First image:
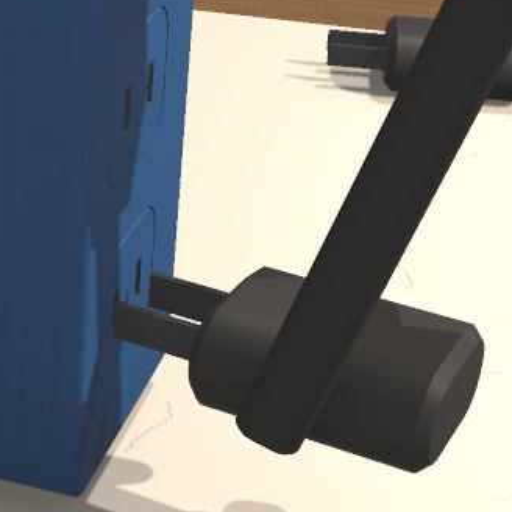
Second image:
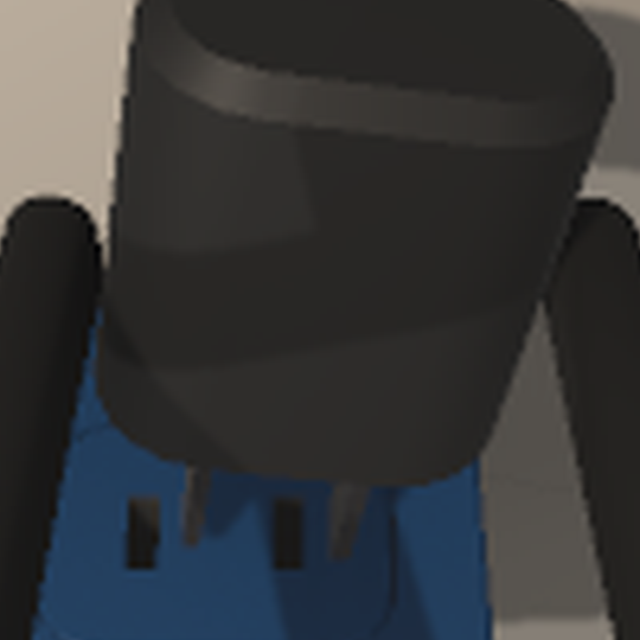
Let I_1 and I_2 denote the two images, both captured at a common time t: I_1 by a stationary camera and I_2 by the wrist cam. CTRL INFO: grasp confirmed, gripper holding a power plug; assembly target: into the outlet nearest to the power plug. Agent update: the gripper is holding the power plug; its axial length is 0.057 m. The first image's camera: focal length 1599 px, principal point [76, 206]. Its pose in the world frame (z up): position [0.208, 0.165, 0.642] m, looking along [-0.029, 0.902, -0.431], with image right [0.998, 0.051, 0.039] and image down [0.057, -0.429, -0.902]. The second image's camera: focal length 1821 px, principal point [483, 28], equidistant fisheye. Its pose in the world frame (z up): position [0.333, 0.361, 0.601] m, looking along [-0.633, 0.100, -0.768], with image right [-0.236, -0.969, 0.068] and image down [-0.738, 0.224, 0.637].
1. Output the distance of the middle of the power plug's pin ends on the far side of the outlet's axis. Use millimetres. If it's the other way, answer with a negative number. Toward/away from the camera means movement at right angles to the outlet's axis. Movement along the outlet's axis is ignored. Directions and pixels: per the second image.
-1.4
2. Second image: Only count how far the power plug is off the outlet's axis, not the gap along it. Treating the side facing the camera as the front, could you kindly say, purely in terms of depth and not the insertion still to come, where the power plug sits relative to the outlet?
In front of it
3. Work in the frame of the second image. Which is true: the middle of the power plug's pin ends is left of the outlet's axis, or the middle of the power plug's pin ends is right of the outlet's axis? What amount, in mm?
Right, 4.3 mm
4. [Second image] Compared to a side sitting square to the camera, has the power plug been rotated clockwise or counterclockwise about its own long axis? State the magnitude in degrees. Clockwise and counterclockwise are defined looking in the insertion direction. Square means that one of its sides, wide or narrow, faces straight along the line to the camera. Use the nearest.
Counterclockwise, 10°
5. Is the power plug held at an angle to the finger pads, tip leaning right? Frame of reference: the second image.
No
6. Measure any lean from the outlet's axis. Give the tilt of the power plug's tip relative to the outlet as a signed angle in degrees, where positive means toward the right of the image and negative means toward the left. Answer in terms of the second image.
-10°
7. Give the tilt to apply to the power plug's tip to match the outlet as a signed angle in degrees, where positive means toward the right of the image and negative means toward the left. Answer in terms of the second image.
+10°
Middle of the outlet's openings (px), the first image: [127, 294]
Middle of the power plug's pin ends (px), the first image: [133, 303]
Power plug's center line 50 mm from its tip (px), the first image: [416, 388]
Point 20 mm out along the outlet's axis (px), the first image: [239, 316]
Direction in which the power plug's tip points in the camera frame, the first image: [-0.87, -0.24, 0.42]
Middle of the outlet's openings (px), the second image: [215, 532]
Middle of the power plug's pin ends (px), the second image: [265, 525]
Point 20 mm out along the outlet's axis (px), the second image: [198, 388]
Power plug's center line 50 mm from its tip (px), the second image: [365, 93]
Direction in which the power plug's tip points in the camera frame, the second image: [-0.22, 0.76, 0.61]
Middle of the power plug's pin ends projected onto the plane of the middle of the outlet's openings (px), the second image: [266, 541]
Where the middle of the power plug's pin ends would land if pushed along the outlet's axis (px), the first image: [119, 300]
